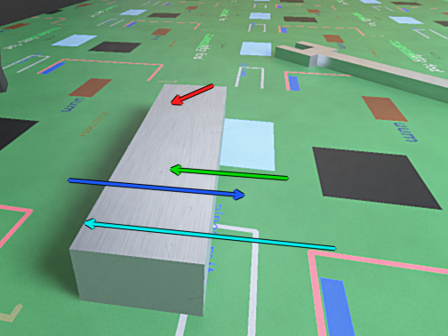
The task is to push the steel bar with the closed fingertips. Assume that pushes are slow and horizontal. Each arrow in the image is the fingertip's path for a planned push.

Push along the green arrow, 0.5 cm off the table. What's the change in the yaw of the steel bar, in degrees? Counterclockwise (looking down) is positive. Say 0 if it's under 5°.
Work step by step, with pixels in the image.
The push goes from (286, 178) to (171, 169).
In the image, it goes mostly left.
The center of mass is at (177, 159). Projected to the push's height, it's at (177, 169).
The push's line passes through the center of mass.
Pushing left, through the center of mass, slides it with almost no turn.
Answer: 0
